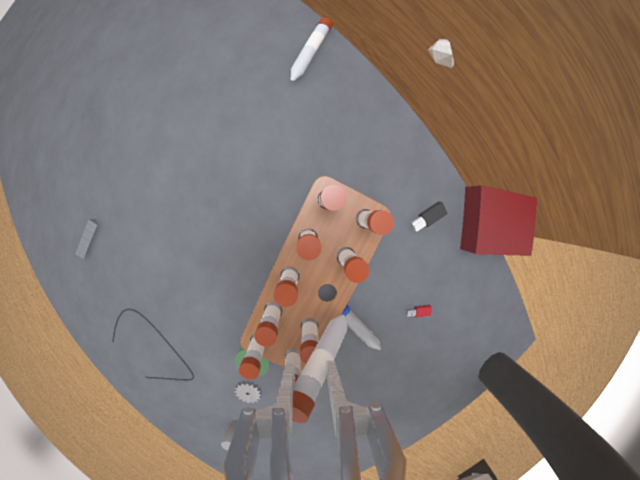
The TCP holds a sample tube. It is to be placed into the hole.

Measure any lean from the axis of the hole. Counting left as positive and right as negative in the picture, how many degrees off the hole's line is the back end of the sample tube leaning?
26°

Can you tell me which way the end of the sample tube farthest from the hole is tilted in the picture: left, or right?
Left

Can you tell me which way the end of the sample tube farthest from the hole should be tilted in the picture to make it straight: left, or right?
Right

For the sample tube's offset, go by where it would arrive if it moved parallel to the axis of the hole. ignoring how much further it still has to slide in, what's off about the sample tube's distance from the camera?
it's too far

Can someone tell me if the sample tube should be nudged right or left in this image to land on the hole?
It should be nudged left.

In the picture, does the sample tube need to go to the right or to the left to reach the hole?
It needs to go to the left.

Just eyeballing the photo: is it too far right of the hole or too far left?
It's too far right.

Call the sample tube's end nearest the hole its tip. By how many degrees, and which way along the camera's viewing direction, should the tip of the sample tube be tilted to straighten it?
6° away from the camera

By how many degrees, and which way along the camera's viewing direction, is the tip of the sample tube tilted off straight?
6° toward the camera

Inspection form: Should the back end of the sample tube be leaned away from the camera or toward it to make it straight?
The back end should be leaned 6° toward the camera.
